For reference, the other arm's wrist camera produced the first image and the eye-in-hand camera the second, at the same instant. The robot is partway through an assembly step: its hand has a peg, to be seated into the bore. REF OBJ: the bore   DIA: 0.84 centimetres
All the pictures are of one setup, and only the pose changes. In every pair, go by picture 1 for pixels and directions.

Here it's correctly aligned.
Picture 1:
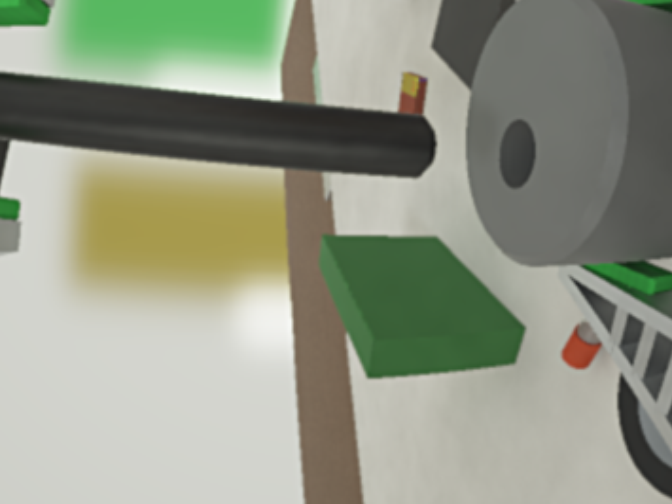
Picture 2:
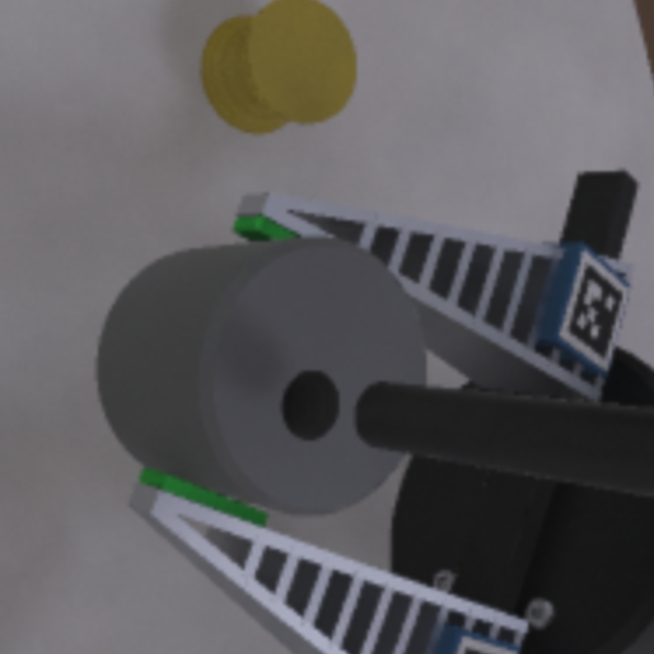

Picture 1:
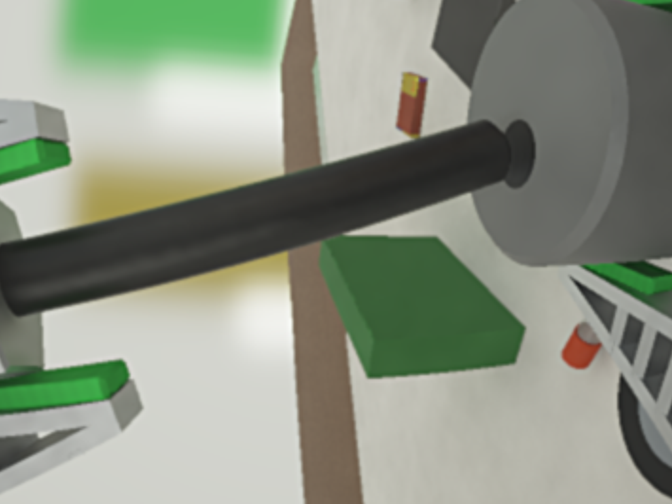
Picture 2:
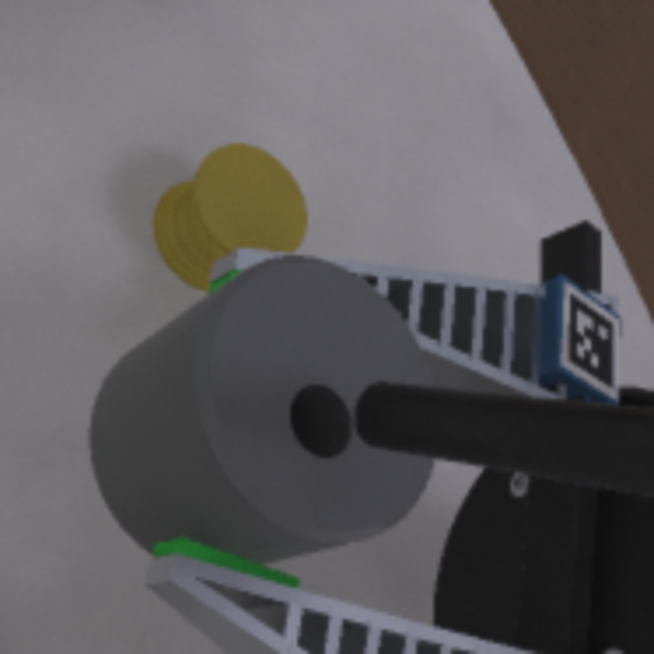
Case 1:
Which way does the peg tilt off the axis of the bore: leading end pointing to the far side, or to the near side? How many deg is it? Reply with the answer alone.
4.7° to the far side

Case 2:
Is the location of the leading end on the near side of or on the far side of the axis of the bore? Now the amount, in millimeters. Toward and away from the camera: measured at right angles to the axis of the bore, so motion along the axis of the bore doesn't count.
4 mm to the near side
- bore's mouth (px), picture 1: [516, 154]
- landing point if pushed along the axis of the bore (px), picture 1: [533, 150]
